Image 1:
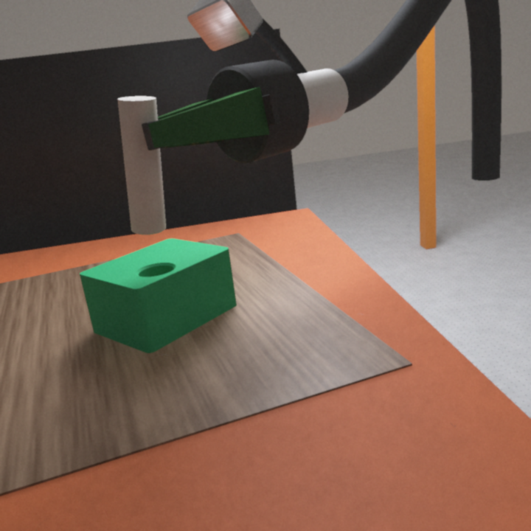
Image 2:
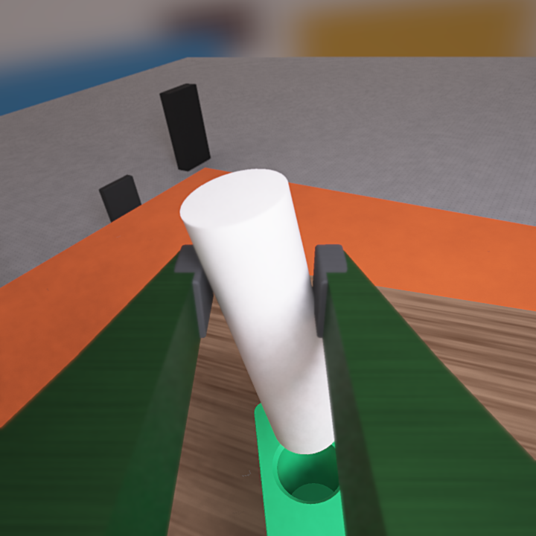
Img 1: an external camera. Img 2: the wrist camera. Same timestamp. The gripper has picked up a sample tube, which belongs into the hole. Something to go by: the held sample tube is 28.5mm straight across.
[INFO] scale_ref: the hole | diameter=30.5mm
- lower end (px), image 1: (148, 229)
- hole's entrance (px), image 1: (155, 269)
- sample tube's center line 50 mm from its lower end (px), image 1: (143, 170)
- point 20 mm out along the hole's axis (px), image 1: (151, 247)
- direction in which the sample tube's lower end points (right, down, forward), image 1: [0.00, 0.92, 0.40]
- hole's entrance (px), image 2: (309, 464)
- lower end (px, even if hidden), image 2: (307, 421)
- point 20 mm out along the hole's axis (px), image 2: (307, 440)
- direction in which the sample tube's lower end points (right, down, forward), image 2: [0.23, 0.77, 0.60]
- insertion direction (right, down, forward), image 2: [0.11, 0.81, 0.58]
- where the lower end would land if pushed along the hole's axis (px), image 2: (311, 466)
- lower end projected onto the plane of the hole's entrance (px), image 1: (156, 268)

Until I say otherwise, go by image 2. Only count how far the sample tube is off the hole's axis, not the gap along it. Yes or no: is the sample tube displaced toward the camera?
Yes

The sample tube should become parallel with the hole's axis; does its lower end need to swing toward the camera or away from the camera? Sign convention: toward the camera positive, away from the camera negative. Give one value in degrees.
2

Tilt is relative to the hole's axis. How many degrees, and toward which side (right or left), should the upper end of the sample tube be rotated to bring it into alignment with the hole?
7° to the right

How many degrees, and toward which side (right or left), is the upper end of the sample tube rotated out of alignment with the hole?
7° to the left

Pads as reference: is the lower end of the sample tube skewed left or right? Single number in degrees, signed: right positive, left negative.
13

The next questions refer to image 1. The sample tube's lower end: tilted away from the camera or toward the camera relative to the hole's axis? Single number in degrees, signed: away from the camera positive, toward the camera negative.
5

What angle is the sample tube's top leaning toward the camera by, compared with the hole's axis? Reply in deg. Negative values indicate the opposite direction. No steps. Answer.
5

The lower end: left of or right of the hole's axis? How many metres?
right, 0.0006 m
